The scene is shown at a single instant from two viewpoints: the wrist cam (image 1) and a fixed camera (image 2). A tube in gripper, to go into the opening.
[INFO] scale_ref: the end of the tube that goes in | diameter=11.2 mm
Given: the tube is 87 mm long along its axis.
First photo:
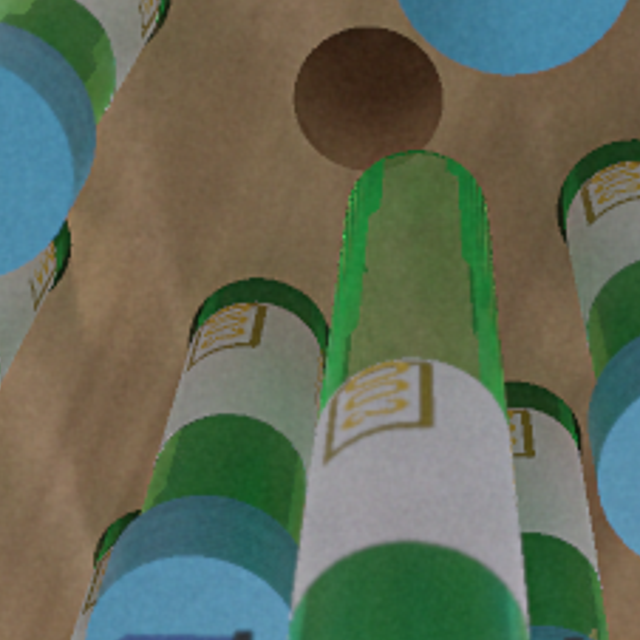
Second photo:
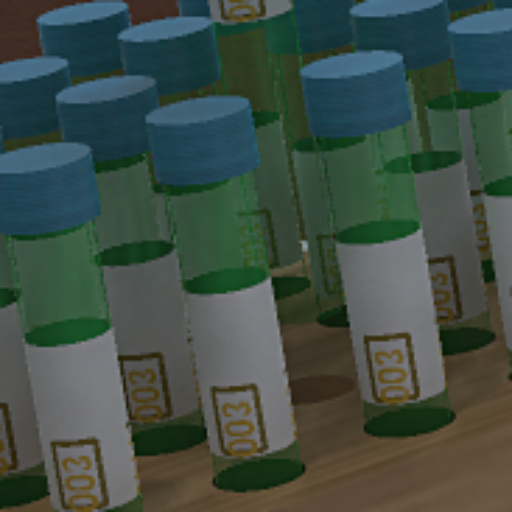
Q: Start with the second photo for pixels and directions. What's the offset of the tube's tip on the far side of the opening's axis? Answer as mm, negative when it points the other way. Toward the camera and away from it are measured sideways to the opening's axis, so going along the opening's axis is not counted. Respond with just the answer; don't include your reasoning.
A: 8.0
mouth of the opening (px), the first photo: (368, 99)
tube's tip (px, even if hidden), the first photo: (417, 214)
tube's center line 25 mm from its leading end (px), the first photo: (414, 332)
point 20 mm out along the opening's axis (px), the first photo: (359, 175)
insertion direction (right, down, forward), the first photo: [0.01, -0.34, 0.94]
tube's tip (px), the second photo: (305, 312)
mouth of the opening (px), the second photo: (311, 389)
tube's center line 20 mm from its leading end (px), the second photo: (280, 173)
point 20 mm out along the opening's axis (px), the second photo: (288, 248)
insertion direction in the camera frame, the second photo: [0.17, 0.98, 0.11]
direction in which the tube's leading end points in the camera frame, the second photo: [0.18, 0.98, 0.12]
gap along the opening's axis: 8.5 mm
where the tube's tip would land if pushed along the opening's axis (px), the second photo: (314, 371)
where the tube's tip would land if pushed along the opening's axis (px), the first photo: (417, 181)
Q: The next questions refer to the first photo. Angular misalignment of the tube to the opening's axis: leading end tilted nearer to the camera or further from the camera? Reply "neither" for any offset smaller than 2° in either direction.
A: neither
